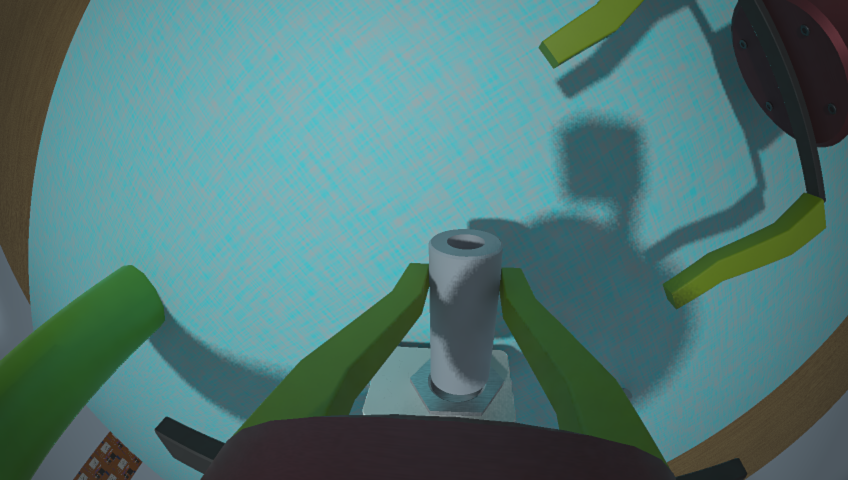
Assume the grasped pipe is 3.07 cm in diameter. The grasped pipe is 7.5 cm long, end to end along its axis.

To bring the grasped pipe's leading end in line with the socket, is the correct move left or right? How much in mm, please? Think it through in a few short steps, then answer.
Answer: Tip at [459, 373], socket at [457, 380]
Gap along the axis ≈ 18.7 mm
Pushed straight in, it lands at [458, 395]
Its miss has a component of 2.2 px right
Scale that way ≈ 1.74 px/mm
Offset = 2.2 / 1.74 = 1.3 mm
Answer: left, 1.3 mm
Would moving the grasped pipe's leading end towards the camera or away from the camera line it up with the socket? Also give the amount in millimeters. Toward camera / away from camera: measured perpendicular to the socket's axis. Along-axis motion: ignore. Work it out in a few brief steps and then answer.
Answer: Tip at [459, 373], socket at [457, 380]
Gap along the axis ≈ 18.7 mm
Pushed straight in, it lands at [458, 395]
Its miss has a component of 15.6 px towards the camera
Scale that way ≈ 1.26 px/mm
Offset = 15.6 / 1.26 = 12.4 mm
Answer: away, 12.4 mm
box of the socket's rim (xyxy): [430, 362, 483, 399]
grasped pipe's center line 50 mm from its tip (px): [464, 293]
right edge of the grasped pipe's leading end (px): [488, 374]
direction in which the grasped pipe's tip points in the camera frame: [0.02, 0.92, 0.39]
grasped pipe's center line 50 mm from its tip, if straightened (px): [464, 293]
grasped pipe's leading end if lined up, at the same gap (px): [458, 357]
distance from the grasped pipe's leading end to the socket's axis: 12.5 mm
